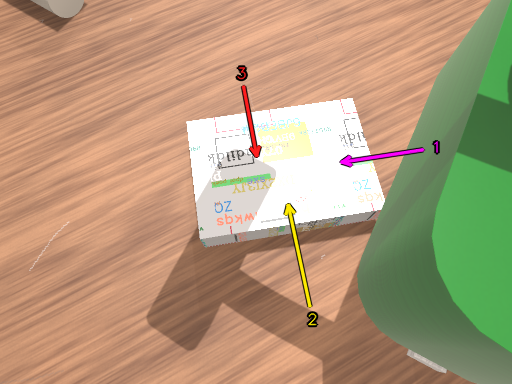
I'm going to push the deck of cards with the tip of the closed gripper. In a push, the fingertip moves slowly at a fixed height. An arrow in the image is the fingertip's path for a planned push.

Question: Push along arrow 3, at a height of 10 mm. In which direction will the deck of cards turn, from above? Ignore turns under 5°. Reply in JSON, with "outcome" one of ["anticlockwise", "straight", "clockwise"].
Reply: {"outcome": "anticlockwise"}

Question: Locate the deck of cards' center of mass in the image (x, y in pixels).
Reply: (280, 170)
